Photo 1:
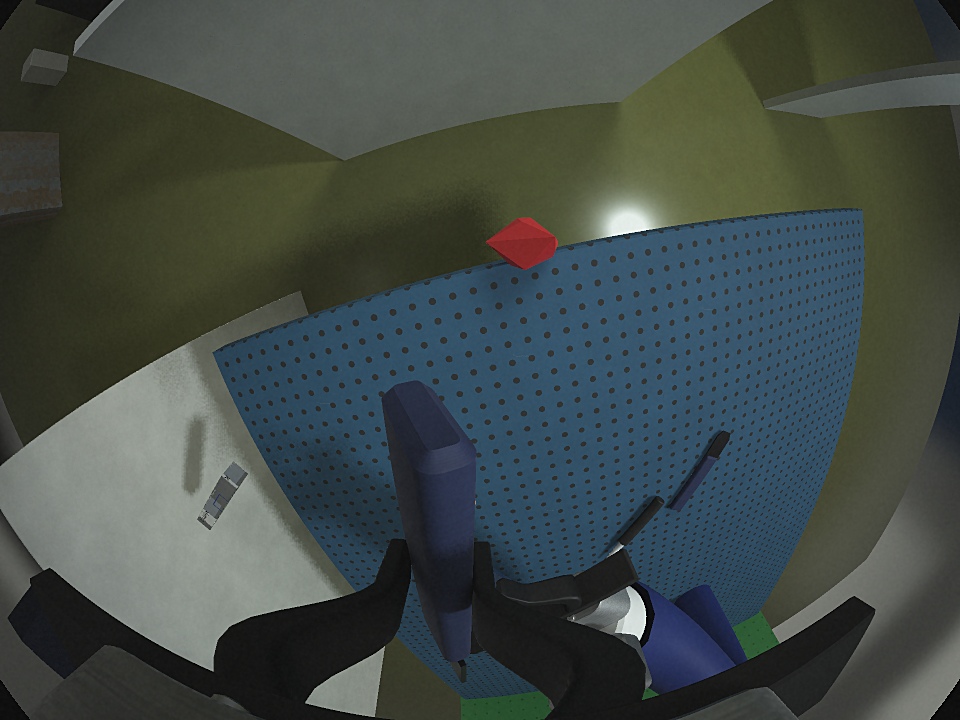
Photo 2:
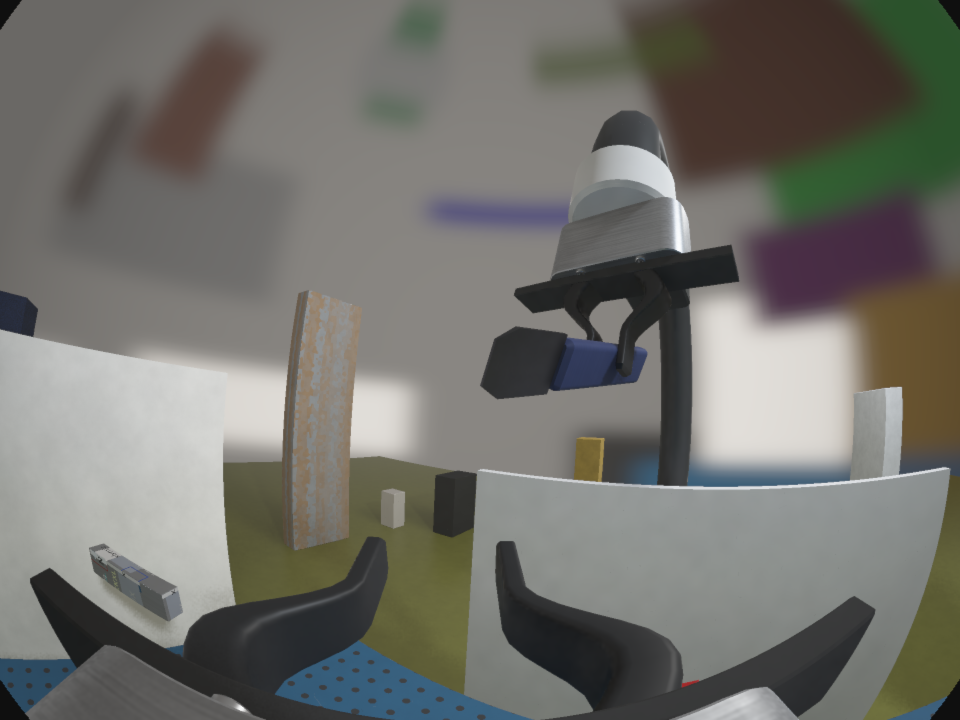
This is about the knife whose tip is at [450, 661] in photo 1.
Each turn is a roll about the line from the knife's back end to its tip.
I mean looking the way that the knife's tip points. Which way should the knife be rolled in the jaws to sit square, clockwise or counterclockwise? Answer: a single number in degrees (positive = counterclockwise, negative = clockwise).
-25
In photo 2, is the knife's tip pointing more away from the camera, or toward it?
toward
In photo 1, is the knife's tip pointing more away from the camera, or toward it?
away
